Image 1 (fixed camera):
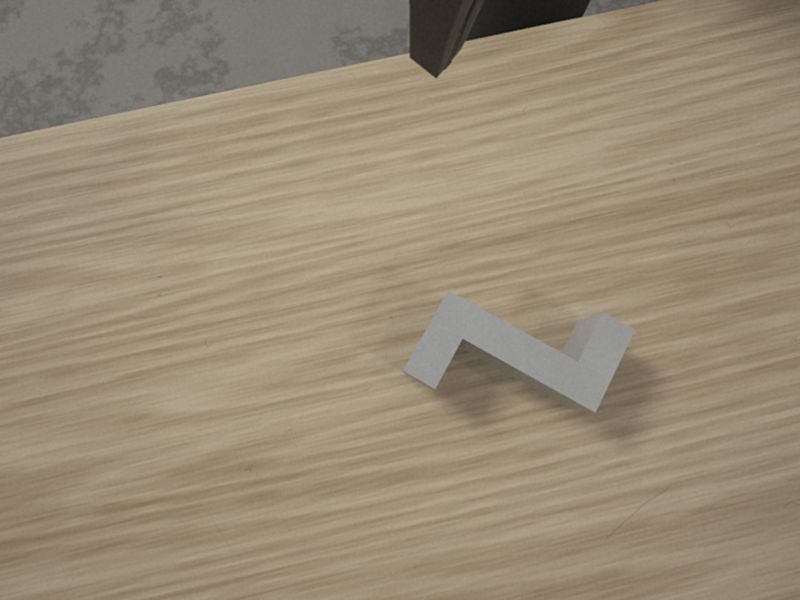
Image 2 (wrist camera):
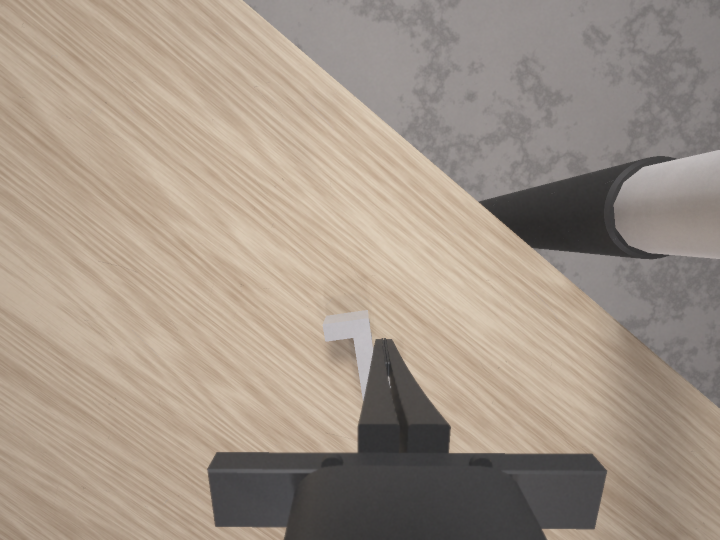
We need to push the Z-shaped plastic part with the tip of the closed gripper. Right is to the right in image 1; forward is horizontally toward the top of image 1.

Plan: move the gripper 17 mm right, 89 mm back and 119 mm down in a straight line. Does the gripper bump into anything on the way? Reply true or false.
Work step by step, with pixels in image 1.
Path of the gripper's tip: (434, 56) to (459, 459)
Height above the table: 159 mm to 40 mm
Nothing is in the way.
Answer: false
